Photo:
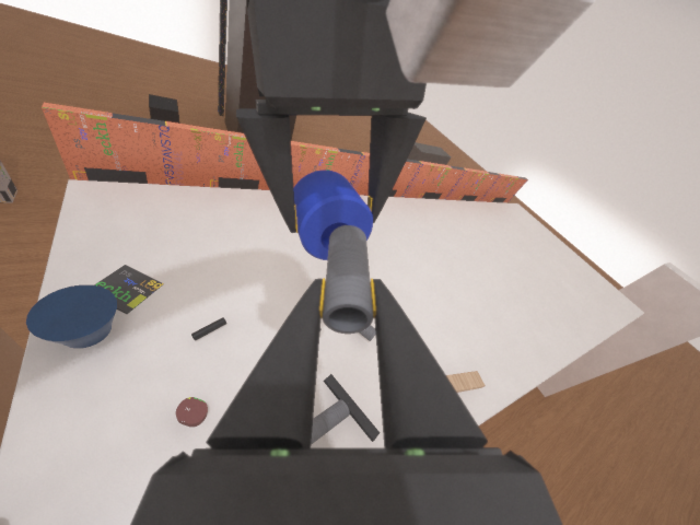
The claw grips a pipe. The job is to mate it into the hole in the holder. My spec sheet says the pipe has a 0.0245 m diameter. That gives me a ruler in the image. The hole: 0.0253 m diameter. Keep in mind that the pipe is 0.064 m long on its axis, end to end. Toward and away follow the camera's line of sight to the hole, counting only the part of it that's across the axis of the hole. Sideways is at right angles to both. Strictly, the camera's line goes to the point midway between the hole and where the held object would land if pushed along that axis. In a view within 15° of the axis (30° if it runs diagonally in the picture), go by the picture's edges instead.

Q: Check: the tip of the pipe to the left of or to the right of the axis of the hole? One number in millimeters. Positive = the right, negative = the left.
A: +5.4

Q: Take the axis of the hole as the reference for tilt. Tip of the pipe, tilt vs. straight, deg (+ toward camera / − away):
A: -7°

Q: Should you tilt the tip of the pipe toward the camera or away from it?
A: toward

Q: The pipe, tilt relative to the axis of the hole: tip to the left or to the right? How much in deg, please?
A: 17° right

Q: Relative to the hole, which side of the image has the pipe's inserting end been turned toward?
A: Right

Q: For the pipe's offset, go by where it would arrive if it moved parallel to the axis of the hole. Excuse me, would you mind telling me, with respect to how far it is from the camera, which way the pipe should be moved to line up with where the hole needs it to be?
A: Farther from the camera

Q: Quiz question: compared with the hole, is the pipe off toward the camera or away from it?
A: Toward it
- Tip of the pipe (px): (348, 241)
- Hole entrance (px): (337, 237)
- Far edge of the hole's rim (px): (343, 248)
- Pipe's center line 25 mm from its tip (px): (347, 266)
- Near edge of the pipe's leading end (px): (341, 226)
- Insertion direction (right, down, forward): [-0.32, -0.62, 0.72]
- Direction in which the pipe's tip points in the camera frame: [0.00, -0.65, 0.76]
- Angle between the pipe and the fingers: 0°
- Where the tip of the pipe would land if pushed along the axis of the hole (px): (337, 222)
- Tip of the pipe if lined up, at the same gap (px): (347, 256)
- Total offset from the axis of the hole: 13.1 mm
